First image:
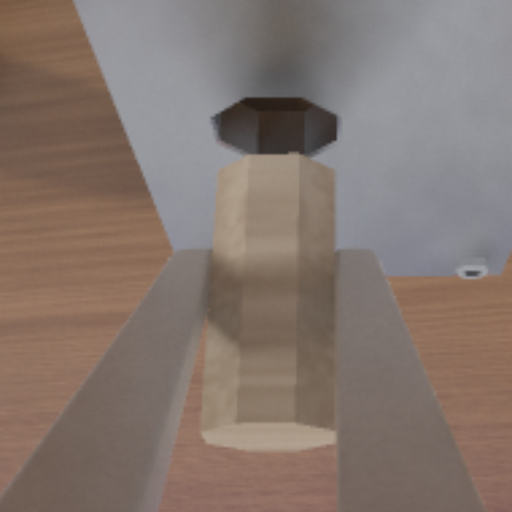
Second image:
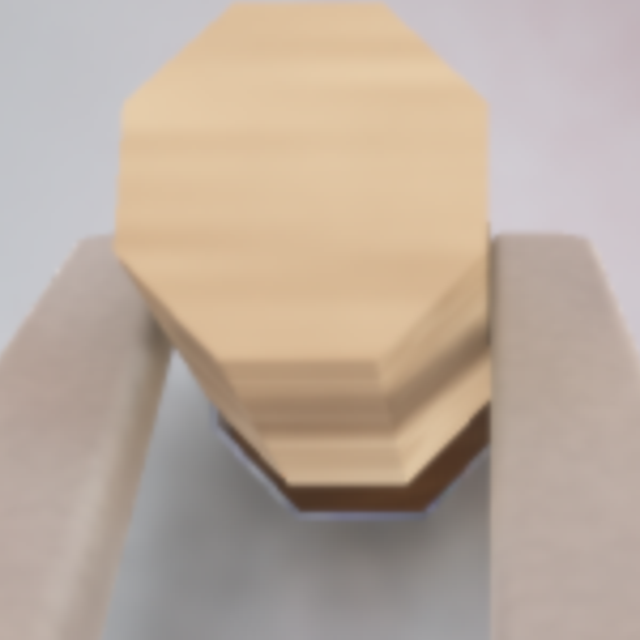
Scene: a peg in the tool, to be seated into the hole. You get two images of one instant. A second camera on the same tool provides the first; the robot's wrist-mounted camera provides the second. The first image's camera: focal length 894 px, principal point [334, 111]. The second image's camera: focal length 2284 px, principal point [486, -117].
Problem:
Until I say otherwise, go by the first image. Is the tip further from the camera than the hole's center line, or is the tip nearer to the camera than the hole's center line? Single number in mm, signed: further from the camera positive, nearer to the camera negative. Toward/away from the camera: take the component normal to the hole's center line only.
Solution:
-0.3
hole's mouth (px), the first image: [277, 130]
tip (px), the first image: [277, 181]
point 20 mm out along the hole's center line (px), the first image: [271, 291]
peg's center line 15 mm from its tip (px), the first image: [273, 307]
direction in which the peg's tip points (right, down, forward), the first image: [-0.01, -0.86, 0.52]
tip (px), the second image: [350, 340]
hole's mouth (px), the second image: [363, 363]
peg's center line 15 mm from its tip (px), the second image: [328, 264]
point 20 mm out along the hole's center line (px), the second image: [339, 268]
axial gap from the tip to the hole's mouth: 6.8 mm
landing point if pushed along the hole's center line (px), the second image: [358, 368]
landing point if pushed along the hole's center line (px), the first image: [279, 129]
